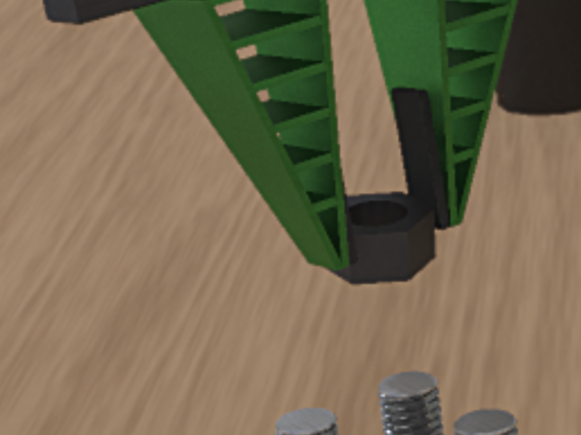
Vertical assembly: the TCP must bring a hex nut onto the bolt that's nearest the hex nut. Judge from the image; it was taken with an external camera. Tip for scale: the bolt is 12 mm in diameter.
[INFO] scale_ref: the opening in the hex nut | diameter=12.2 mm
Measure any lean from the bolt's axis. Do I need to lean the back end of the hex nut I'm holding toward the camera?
No.
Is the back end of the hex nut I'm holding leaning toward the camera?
Yes.
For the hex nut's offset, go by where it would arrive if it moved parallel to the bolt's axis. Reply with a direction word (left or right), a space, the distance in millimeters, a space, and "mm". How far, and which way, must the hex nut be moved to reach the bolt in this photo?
right 3 mm
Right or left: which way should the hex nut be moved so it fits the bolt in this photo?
right
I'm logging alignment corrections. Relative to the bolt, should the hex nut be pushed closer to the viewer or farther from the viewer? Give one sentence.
It should be pushed closer to the viewer.
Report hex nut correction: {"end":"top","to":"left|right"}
{"end":"top","to":"left"}
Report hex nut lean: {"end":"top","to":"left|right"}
{"end":"top","to":"right"}
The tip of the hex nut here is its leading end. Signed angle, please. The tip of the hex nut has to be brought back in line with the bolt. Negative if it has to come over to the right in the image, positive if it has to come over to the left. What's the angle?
-3°
